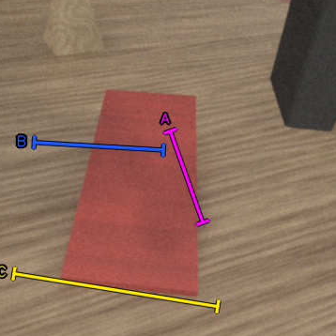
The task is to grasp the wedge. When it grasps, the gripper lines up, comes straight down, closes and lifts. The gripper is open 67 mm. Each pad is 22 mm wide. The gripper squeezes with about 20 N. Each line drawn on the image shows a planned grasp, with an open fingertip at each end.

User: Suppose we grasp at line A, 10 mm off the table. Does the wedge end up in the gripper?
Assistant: No.
